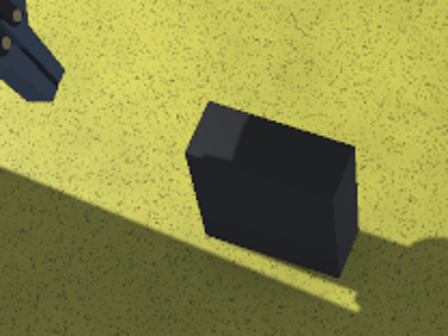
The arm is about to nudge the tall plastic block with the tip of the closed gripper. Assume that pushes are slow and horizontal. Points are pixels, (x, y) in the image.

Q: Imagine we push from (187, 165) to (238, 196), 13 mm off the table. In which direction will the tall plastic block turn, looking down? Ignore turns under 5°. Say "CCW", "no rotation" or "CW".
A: no rotation
